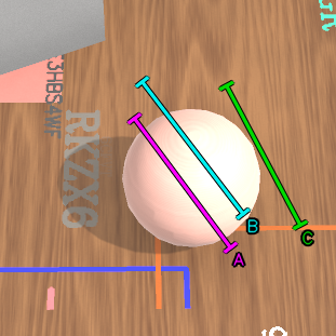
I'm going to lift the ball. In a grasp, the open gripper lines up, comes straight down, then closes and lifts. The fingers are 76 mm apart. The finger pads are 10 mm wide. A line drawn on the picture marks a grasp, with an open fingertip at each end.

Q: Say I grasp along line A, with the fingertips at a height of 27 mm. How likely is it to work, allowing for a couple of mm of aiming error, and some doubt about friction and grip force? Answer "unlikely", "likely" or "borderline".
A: likely
